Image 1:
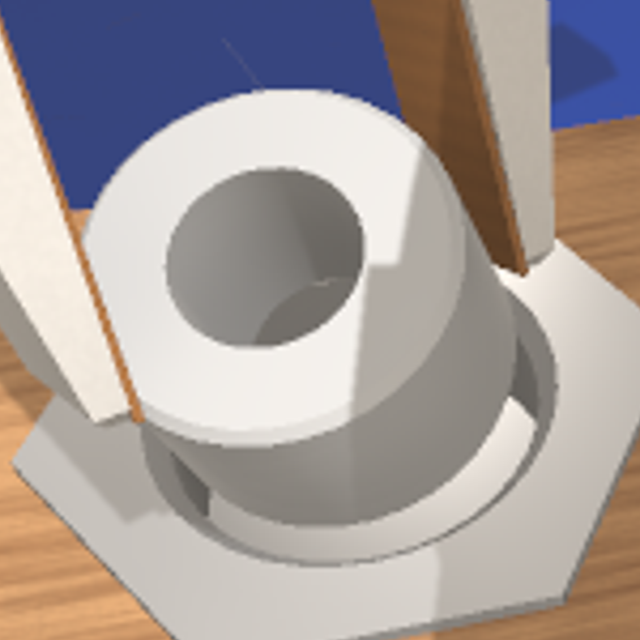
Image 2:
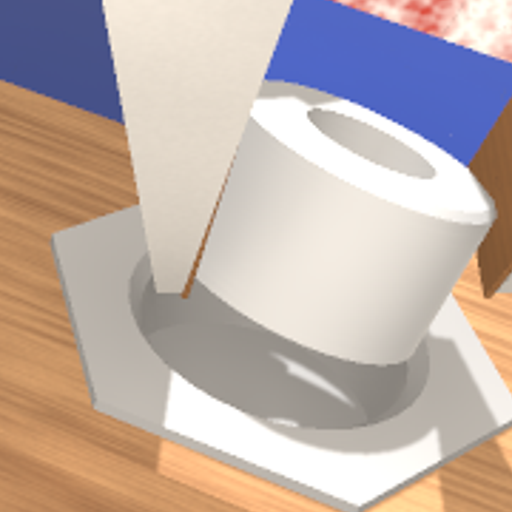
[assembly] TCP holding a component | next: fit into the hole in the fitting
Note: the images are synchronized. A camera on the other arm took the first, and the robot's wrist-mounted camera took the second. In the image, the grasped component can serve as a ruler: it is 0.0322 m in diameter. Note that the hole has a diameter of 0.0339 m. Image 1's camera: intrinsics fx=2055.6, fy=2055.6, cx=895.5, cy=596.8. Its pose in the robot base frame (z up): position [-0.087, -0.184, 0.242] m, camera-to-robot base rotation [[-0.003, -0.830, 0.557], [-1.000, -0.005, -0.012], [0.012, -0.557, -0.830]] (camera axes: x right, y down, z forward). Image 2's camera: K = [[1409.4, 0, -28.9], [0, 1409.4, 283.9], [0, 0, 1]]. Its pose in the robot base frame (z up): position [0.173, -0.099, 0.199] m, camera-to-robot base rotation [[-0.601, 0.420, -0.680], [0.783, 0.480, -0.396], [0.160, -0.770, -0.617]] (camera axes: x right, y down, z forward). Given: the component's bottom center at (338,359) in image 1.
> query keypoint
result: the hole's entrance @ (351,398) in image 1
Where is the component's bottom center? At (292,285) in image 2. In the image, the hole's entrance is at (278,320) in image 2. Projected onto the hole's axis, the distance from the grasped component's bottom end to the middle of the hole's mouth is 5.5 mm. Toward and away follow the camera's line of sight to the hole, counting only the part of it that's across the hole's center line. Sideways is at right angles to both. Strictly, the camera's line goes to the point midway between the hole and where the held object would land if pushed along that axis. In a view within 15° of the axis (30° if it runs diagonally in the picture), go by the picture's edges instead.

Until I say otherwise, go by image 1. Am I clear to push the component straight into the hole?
Not yet. Tilt the component's top 9° right and 14° away from the camera, pivoting on its bottom. Then guide it straight in.
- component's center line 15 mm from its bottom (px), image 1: (284,284)
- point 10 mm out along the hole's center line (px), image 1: (327,326)
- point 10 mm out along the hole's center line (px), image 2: (303,257)
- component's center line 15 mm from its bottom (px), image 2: (351,179)
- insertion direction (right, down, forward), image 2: [-0.16, 0.77, 0.62]
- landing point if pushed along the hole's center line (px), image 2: (278,320)
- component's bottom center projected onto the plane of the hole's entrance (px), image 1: (351,398)
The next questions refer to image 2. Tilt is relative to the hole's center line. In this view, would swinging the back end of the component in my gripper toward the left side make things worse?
No
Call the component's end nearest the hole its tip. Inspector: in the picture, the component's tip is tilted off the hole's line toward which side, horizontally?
Left
